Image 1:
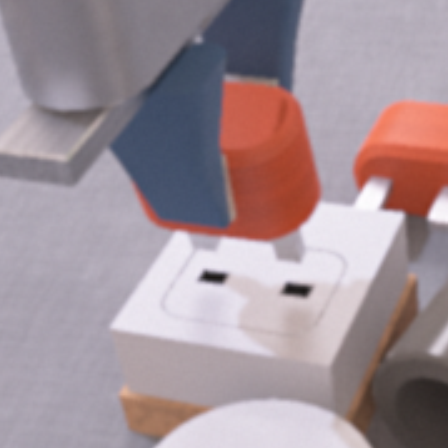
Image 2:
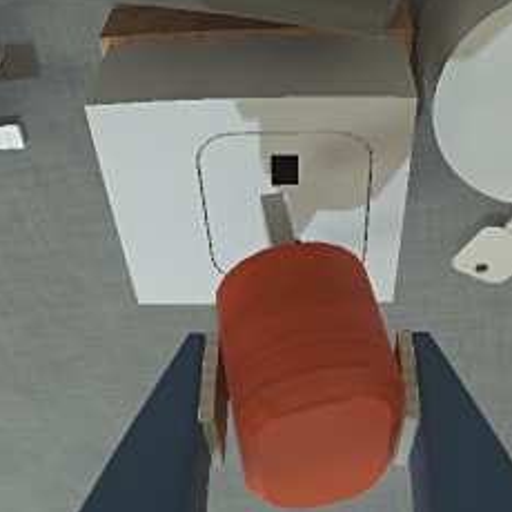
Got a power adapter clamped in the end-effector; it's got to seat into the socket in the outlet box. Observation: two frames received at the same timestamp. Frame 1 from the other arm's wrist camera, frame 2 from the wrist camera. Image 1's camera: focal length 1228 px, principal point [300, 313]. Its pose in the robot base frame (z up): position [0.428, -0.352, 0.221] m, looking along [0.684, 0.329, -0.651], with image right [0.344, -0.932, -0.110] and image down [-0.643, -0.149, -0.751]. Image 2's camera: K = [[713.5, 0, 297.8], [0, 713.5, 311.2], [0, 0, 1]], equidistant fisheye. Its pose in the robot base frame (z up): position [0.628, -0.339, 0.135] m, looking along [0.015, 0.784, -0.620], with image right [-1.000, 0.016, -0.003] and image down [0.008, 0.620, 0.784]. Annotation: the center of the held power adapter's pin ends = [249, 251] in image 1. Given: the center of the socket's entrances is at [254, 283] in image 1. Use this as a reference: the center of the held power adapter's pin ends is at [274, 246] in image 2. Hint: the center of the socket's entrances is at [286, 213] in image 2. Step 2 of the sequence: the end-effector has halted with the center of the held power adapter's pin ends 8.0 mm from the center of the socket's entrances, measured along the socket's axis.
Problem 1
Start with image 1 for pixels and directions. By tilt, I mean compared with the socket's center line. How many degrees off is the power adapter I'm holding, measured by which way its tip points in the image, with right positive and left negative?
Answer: 6°
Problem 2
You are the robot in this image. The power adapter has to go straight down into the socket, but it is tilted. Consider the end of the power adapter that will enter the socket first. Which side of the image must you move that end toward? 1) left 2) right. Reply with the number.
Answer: 1
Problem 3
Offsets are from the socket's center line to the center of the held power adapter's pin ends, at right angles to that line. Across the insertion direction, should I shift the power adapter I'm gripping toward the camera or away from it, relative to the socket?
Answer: I should shift it toward the camera.
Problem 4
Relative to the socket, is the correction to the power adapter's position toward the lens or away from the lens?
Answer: Toward the lens
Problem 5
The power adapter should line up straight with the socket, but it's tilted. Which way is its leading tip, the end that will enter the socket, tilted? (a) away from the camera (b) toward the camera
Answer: a
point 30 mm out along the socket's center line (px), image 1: [236, 182]
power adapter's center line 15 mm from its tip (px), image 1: [235, 209]
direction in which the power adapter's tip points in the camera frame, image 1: [0.18, 0.61, 0.77]
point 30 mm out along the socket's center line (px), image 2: [283, 336]
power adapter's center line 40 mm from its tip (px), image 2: [317, 430]
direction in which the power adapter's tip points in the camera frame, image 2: [-0.19, -0.77, 0.60]
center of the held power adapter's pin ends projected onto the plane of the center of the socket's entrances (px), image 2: [275, 217]
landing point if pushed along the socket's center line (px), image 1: [253, 277]
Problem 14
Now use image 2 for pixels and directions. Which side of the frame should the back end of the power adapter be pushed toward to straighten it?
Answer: Left
